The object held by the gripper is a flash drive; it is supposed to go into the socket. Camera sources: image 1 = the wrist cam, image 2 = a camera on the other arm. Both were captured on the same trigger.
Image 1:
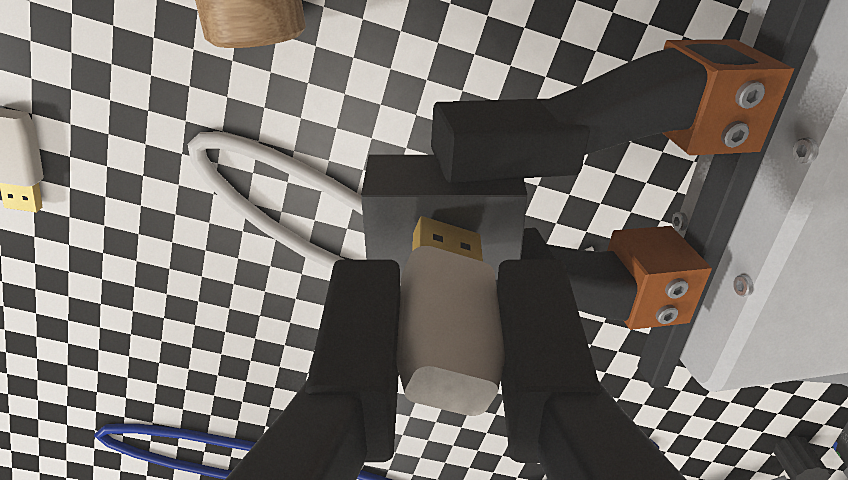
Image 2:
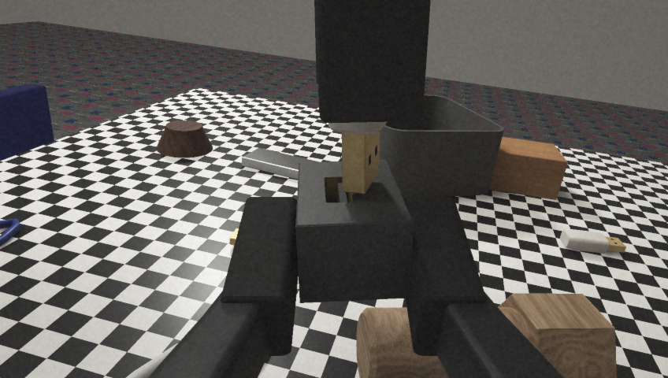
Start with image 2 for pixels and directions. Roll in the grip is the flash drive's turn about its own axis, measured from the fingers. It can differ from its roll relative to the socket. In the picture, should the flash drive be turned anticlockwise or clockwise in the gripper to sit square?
anticlockwise
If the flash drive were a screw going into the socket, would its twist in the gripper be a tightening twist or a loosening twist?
It would be a tightening twist of 20 degrees.
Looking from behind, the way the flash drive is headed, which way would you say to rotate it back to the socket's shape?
Counterclockwise.
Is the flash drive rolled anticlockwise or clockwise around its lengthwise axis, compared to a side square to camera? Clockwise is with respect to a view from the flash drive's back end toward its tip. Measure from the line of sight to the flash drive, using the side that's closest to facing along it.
Clockwise
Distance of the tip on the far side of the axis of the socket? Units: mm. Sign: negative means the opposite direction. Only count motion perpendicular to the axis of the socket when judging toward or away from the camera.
0.4
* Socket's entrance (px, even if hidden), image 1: [446, 249]
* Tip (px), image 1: [446, 233]
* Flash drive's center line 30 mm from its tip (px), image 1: [450, 350]
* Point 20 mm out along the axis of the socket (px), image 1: [448, 320]
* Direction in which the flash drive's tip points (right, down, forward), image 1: [0.01, -0.59, 0.81]
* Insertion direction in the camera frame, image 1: [0.01, -0.59, 0.81]
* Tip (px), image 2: [361, 181]
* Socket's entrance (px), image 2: [337, 188]
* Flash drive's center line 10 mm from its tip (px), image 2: [361, 132]
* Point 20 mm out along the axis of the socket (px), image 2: [336, 87]
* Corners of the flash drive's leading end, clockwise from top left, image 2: [358, 169], [379, 171], [365, 194], [341, 192]
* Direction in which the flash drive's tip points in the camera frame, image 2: [0.01, 0.91, 0.41]
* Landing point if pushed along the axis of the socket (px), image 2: [361, 188]
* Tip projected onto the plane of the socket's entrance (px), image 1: [446, 229]
